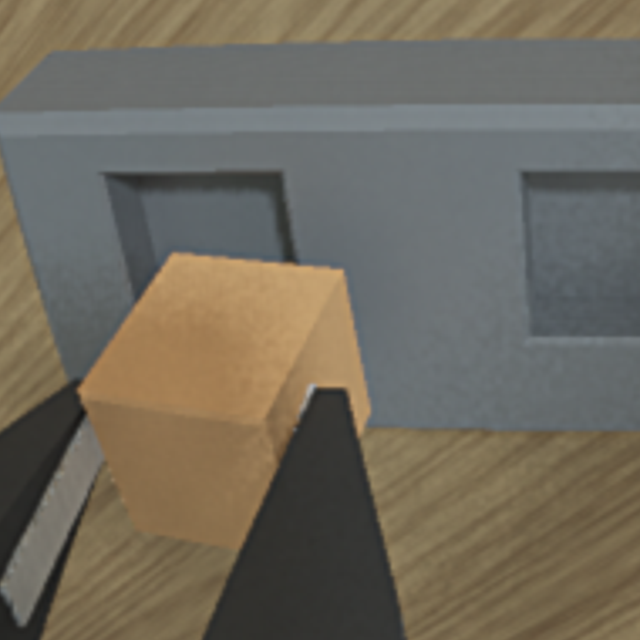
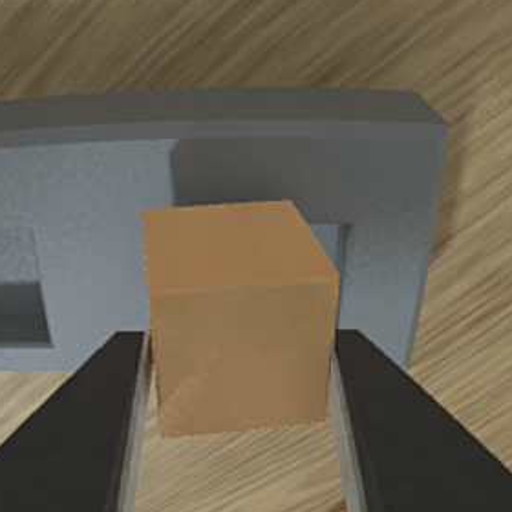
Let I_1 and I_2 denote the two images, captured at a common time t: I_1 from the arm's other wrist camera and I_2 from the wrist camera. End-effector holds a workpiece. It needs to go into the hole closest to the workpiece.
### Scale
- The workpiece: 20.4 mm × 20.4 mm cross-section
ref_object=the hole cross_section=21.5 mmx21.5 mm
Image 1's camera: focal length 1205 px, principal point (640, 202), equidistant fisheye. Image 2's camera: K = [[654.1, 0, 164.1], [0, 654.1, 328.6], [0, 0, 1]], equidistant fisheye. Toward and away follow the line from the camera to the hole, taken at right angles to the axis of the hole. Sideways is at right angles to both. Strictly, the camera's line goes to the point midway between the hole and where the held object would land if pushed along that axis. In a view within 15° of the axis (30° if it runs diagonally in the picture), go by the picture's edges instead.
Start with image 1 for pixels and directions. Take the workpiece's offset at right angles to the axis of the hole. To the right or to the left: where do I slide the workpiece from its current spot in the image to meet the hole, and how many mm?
To the left, 11 mm
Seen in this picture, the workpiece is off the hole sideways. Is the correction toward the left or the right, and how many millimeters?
Toward the left, 11 mm
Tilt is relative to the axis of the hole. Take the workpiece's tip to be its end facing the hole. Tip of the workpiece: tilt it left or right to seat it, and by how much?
Left by 5°
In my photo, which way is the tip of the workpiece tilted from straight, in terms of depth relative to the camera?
Toward the camera
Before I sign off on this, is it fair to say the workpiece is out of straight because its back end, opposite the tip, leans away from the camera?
Yes
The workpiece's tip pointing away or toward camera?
toward
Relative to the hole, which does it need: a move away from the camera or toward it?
toward
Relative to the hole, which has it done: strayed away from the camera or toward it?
away
